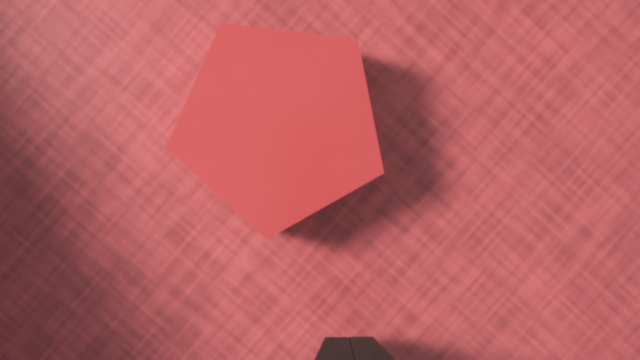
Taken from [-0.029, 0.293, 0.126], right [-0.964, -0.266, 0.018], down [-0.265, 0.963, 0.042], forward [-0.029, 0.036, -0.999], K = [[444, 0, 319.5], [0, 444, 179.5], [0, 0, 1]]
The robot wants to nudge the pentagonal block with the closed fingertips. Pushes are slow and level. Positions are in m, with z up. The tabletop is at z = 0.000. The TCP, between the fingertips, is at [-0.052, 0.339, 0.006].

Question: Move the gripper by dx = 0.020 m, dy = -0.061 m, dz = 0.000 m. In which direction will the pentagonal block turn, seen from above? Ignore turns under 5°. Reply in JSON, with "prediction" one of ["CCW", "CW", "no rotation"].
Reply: {"prediction": "CCW"}
